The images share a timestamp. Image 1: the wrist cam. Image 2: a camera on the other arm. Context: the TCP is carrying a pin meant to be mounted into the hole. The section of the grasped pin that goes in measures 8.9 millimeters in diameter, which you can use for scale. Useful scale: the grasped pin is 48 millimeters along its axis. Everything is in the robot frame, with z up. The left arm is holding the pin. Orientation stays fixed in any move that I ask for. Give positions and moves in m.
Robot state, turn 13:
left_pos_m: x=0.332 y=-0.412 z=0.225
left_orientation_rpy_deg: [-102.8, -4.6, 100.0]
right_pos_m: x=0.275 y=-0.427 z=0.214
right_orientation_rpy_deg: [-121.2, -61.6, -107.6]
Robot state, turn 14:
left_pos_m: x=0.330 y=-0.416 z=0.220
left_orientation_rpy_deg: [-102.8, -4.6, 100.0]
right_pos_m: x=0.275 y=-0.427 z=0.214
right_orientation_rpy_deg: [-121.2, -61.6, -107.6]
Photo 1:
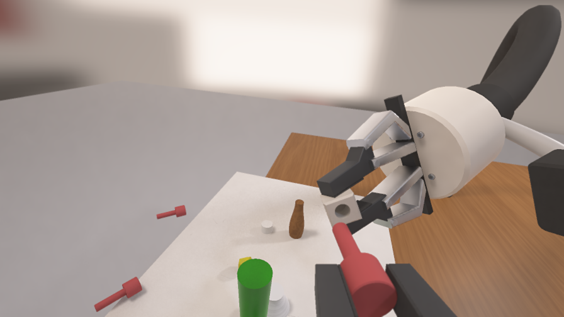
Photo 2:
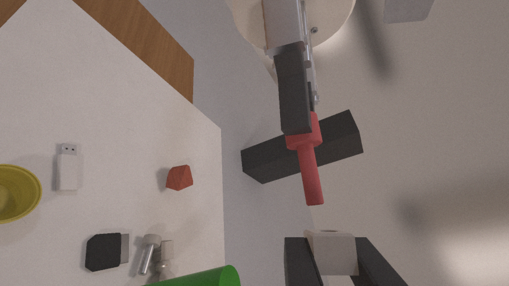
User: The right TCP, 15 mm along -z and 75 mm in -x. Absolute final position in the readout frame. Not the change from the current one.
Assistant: x=0.200 y=-0.427 z=0.199
